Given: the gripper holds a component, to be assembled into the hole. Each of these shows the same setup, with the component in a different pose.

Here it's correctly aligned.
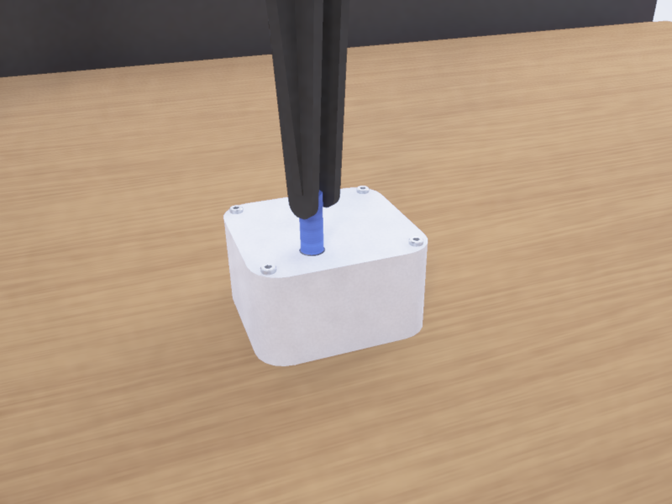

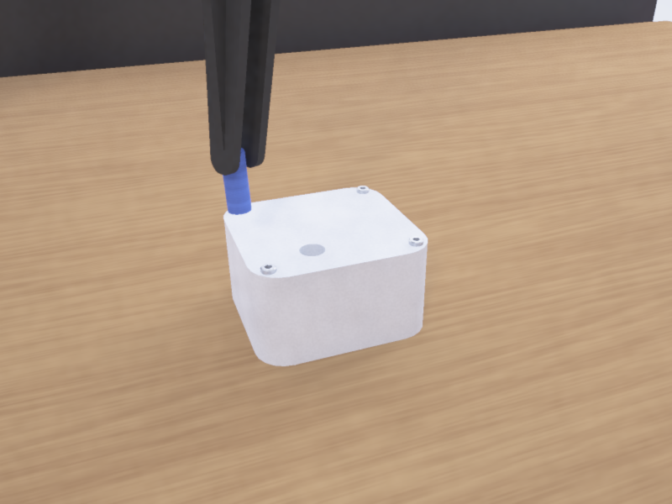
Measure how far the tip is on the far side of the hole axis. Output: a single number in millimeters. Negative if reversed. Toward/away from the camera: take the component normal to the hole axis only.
6.0
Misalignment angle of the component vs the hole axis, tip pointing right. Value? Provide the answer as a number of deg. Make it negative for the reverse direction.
2
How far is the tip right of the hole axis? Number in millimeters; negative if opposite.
-22.0
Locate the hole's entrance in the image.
(312, 249)
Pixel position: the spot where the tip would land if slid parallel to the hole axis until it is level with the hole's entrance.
(243, 245)

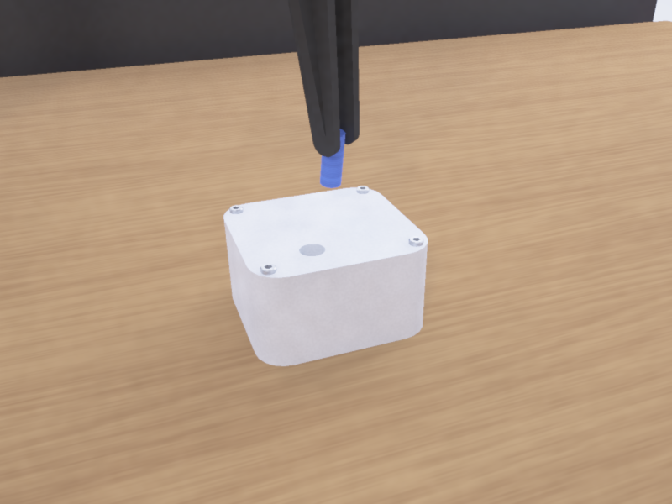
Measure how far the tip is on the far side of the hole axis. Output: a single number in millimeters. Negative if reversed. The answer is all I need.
30.0
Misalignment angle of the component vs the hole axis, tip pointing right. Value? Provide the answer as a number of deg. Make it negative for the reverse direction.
-5
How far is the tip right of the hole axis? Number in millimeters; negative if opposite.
6.7
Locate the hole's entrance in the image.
(312, 249)
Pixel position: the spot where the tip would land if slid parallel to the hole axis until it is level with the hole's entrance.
(331, 210)

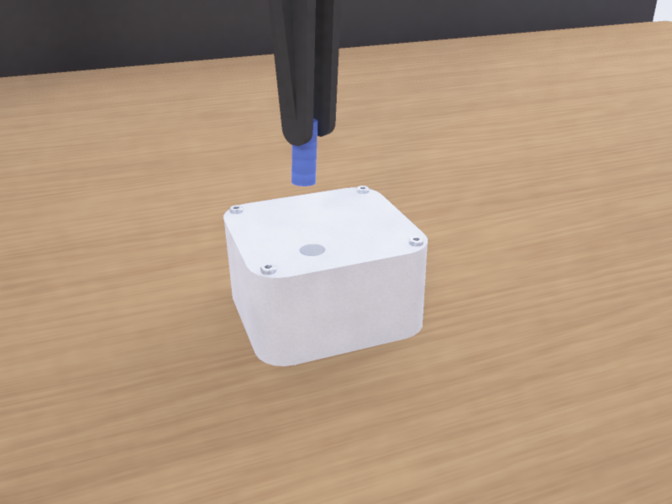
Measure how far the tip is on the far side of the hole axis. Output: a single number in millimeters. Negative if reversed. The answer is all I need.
4.5
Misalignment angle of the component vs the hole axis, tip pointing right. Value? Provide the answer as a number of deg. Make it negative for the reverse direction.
-4
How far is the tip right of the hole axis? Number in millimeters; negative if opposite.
-1.9
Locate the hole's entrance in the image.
(312, 249)
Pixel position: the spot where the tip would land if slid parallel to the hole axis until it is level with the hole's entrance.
(306, 243)

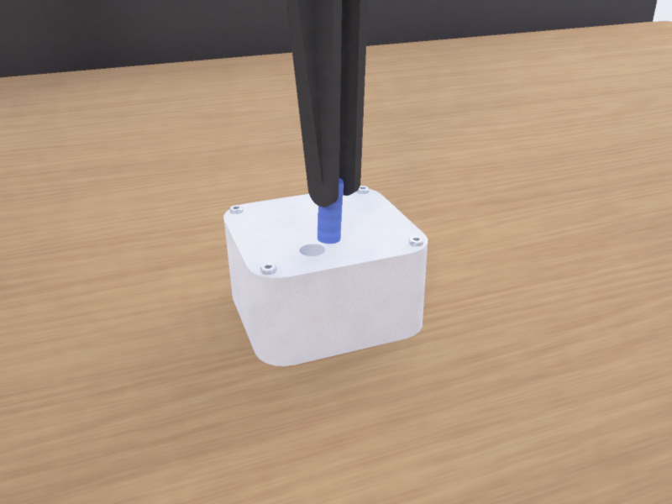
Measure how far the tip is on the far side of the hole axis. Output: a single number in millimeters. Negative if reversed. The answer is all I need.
-1.4
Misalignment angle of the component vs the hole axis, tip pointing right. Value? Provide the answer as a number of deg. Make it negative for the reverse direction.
-3
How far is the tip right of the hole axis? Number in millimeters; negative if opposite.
5.4
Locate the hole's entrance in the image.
(312, 249)
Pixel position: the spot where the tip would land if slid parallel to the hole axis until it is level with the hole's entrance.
(329, 251)

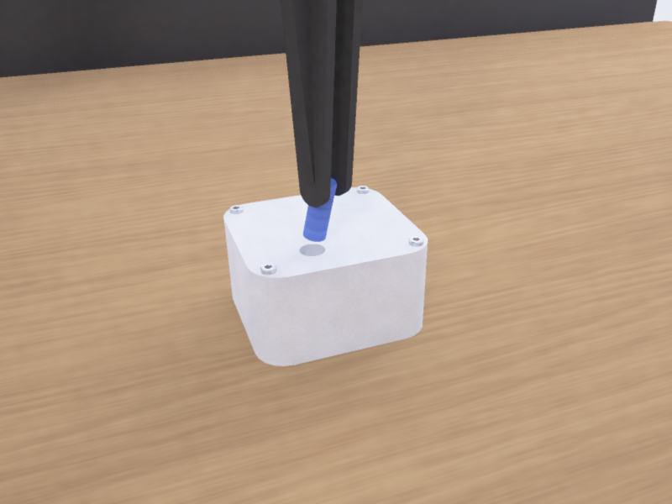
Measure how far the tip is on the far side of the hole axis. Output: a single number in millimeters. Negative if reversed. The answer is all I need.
1.0
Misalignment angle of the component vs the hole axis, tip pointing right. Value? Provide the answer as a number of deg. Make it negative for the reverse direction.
-11
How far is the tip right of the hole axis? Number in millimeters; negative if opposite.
0.8
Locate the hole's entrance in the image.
(312, 249)
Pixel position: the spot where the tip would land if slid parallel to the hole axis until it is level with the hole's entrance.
(314, 248)

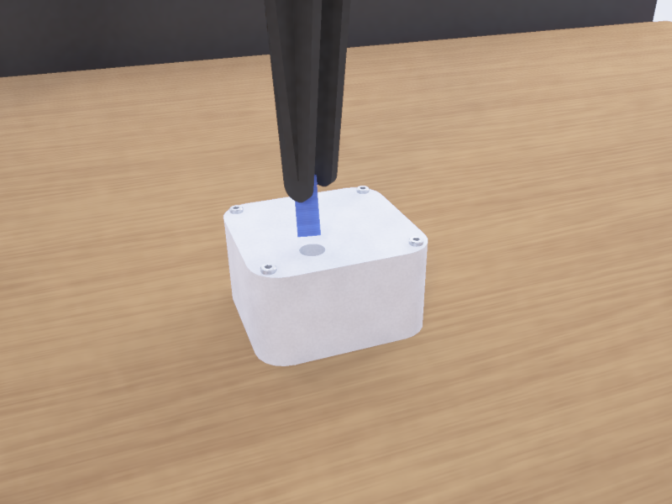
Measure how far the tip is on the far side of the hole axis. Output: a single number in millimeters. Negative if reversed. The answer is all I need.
1.0
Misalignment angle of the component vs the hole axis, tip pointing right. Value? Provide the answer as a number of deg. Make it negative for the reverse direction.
2
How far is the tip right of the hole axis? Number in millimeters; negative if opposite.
-0.8
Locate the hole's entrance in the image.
(312, 249)
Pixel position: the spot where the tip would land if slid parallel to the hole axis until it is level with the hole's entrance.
(309, 248)

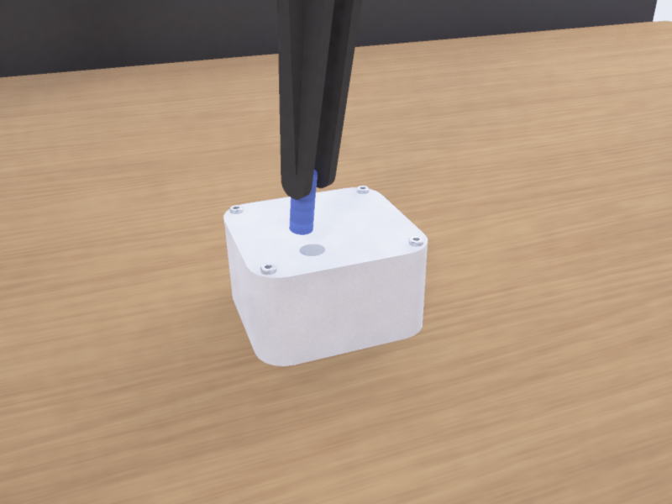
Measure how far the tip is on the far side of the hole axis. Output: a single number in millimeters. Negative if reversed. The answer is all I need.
-2.6
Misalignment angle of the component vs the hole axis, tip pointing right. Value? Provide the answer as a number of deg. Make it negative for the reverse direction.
-5
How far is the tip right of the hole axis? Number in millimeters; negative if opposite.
-3.2
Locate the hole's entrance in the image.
(312, 249)
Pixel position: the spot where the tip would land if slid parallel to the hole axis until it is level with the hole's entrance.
(302, 254)
